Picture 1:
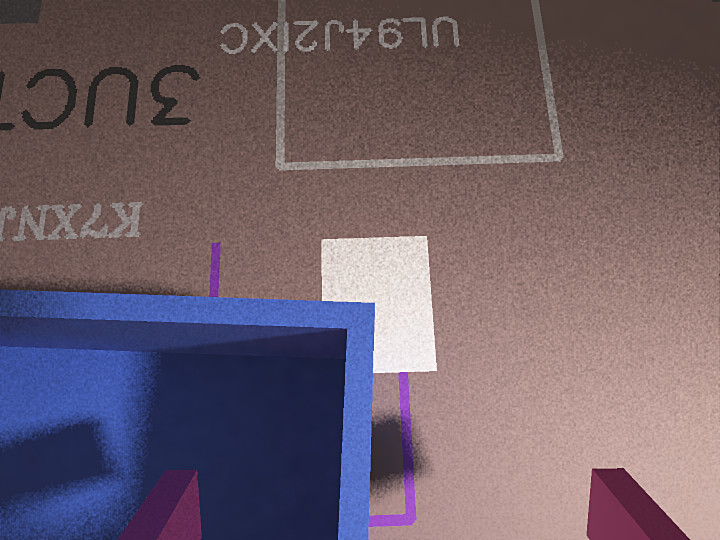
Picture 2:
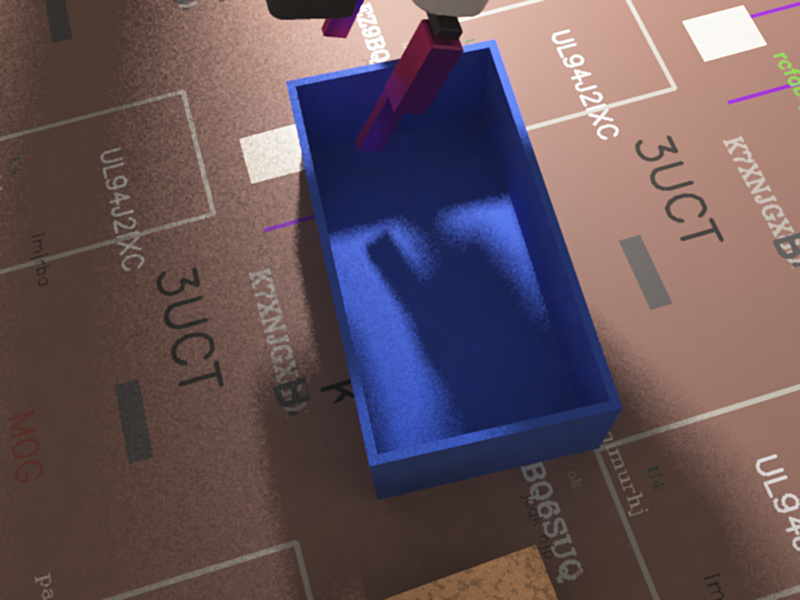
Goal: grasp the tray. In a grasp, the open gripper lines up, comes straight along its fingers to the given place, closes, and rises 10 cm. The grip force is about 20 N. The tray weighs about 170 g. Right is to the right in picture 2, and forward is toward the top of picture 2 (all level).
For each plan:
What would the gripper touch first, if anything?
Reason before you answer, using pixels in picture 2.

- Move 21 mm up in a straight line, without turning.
Path of the gripper's tip: (349, 90) to (346, 63)
Height above the table: 36 mm to 57 mm
Nothing is in the way.
Answer: Nothing
